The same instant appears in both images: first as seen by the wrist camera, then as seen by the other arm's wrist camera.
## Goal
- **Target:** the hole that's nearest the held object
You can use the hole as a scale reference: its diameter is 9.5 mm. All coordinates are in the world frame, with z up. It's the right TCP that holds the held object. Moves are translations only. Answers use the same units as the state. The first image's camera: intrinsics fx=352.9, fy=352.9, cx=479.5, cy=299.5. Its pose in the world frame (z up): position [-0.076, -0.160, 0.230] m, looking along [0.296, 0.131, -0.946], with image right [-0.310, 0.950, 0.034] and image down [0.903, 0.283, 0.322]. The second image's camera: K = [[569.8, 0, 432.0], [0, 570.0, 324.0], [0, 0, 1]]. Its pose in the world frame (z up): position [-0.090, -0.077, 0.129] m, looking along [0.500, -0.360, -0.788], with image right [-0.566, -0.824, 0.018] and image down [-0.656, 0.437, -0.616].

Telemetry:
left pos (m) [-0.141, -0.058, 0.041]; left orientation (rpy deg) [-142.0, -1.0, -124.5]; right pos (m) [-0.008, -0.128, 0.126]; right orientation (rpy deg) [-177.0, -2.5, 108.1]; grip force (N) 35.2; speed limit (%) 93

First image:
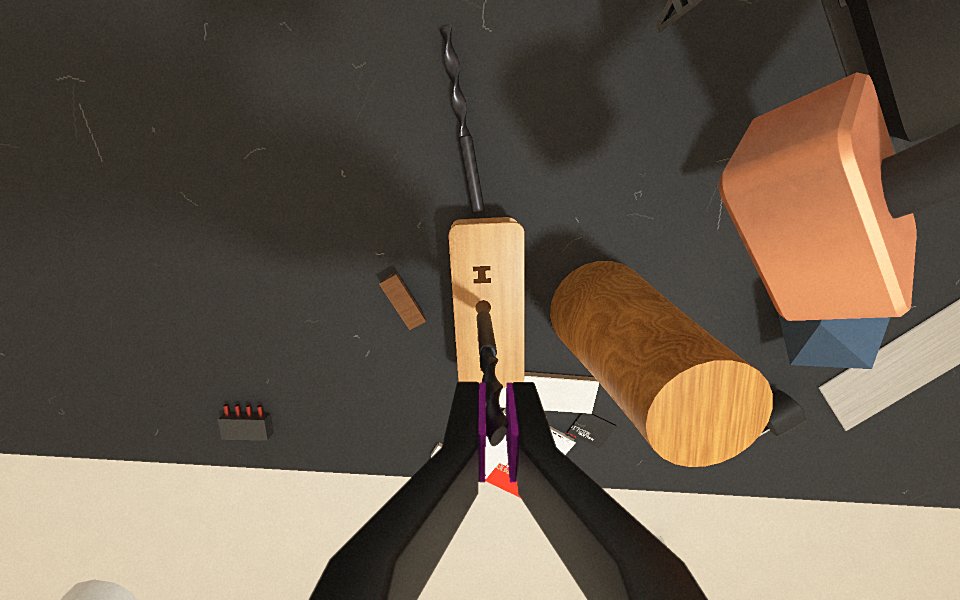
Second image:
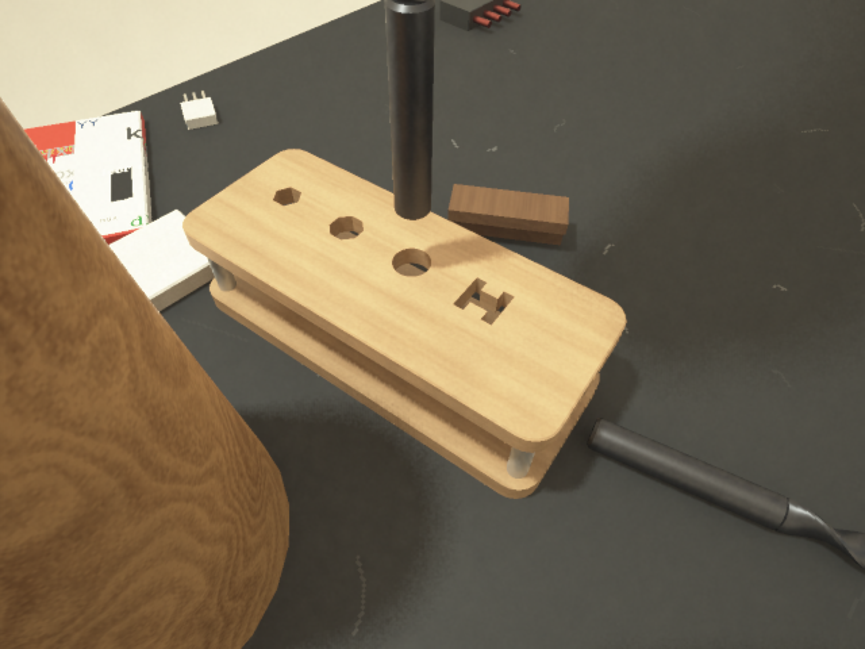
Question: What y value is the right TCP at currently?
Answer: -0.128
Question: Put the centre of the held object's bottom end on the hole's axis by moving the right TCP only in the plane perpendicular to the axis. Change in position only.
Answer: [0.000, 0.000, 0.000]
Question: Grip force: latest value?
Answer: 35.2 N
